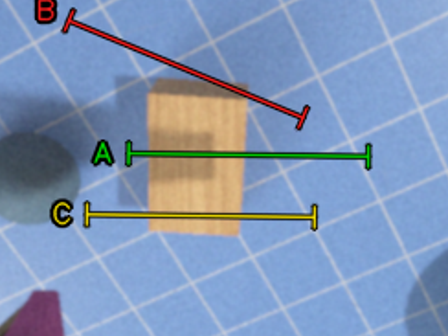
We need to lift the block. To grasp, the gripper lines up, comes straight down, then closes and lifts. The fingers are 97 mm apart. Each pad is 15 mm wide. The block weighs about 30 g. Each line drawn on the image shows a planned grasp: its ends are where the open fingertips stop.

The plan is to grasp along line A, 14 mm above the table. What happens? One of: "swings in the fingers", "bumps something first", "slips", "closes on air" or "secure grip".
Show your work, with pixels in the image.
Open fingertips: [128, 153] and [368, 156]
Way in: clear.
The fingers overlap it by 9 mm from their tips.
Width at the pads: 36 mm
Once gripped, the pads press on it head-on.
Weight: about 30 g
Center of mass: [198, 157], 2 mm horizontally from the middle of where it's gripped
The pads can hold that.
Answer: secure grip
